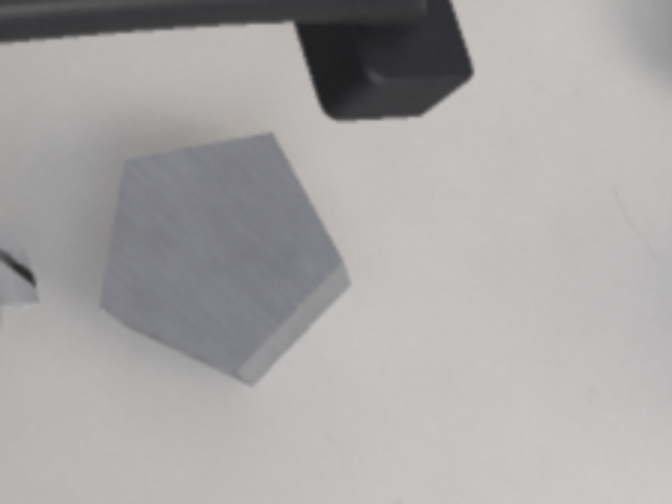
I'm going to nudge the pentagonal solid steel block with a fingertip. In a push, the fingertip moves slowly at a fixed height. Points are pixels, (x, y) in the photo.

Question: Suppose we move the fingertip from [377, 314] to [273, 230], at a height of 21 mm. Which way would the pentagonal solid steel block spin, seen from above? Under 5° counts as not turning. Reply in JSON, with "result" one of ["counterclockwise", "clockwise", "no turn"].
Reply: {"result": "counterclockwise"}
